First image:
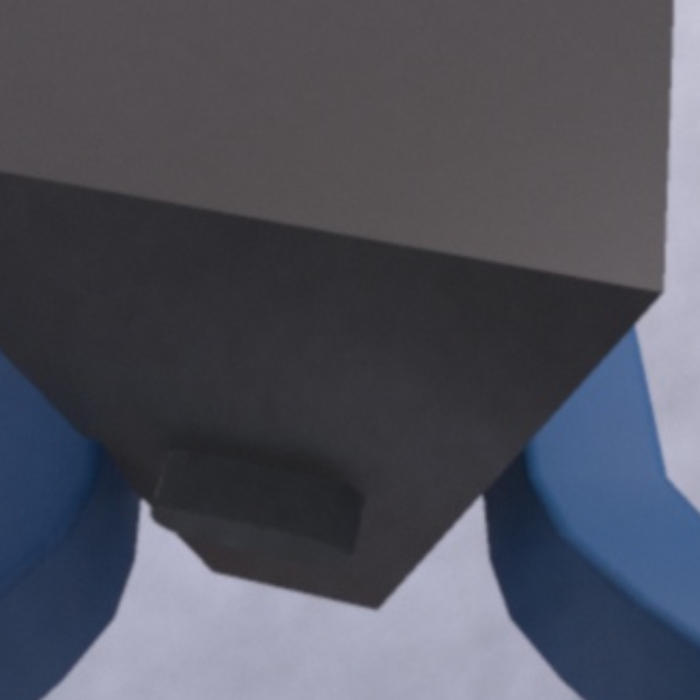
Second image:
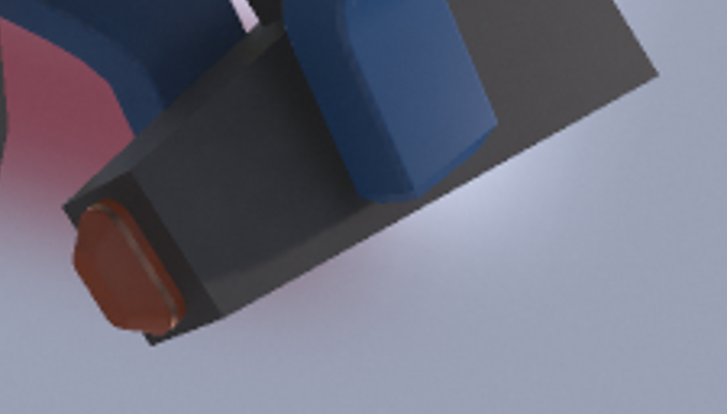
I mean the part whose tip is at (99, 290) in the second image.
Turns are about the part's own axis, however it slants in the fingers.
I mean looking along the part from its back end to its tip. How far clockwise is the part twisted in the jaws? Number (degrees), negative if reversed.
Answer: 13

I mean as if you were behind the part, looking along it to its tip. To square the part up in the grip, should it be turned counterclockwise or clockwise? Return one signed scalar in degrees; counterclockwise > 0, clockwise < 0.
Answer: 13
